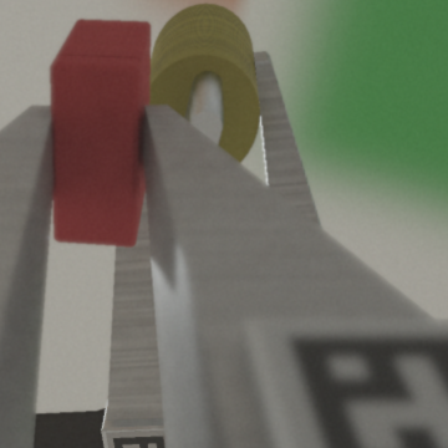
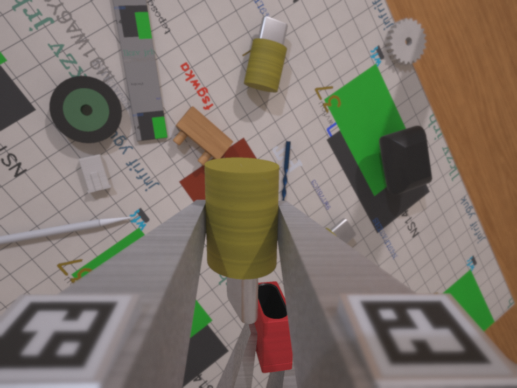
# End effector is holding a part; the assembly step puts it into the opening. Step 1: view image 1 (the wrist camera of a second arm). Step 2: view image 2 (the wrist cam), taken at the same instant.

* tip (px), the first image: (197, 163)
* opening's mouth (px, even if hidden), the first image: (112, 101)
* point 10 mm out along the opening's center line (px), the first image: (118, 82)
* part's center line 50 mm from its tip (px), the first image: (201, 68)
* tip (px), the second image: (241, 307)
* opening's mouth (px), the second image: (270, 299)
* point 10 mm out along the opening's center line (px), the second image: (271, 279)
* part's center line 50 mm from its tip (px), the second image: (241, 178)
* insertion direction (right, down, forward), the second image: [-0.02, 0.95, 0.30]
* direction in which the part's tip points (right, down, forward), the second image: [-0.01, 0.97, 0.25]
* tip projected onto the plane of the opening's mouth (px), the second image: (241, 324)
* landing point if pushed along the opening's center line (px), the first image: (196, 181)

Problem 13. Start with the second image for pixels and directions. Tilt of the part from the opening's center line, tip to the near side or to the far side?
near side

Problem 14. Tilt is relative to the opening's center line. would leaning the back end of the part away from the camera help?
no

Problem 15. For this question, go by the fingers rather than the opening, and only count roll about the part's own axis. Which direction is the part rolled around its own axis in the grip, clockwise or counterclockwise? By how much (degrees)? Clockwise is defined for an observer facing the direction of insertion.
counterclockwise, 19.1 degrees

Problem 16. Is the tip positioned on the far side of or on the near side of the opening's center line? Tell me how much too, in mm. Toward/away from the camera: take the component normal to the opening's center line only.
near side, 17.5 mm

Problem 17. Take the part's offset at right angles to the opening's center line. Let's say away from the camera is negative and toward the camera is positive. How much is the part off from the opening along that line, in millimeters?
+17.5 mm

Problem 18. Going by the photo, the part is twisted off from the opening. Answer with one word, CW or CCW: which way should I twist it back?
CW

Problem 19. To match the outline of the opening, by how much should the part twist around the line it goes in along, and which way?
Clockwise, 9.8°.

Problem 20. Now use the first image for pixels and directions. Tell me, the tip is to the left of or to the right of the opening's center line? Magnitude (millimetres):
right, 17.0 mm

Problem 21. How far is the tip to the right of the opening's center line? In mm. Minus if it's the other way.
+17.0
